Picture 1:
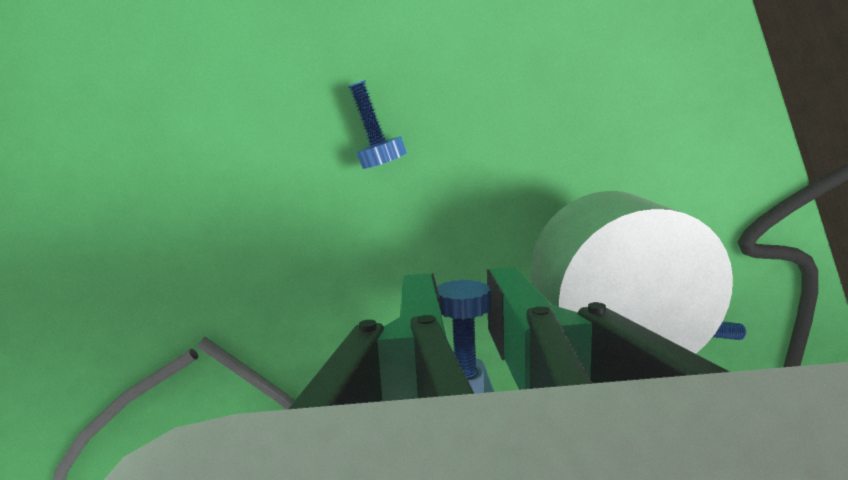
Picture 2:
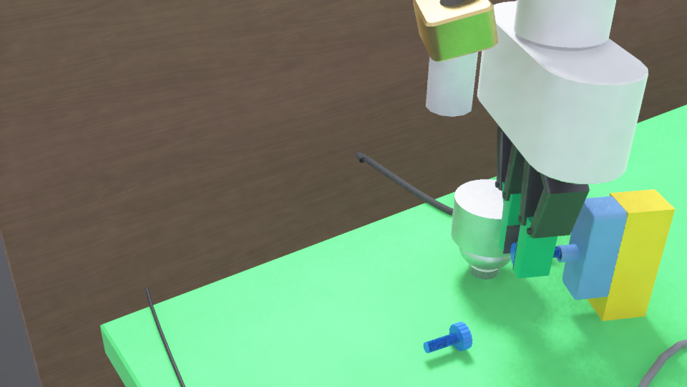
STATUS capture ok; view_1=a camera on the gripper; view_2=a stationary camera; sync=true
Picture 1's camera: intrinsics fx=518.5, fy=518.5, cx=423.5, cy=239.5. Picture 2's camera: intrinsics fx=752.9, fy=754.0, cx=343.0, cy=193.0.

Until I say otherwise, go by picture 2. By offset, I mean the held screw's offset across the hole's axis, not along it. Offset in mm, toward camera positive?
2 mm
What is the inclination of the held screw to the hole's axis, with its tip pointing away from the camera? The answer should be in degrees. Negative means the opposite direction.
0
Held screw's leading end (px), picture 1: (465, 372)
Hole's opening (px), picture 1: (466, 372)
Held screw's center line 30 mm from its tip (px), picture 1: (462, 293)
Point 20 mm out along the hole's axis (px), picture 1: (464, 321)
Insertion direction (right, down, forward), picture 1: [0.05, 0.96, 0.26]
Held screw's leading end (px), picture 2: (557, 252)
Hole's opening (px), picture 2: (558, 254)
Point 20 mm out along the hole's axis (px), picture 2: (531, 256)
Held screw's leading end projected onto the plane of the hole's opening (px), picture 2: (559, 251)
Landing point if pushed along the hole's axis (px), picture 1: (465, 375)
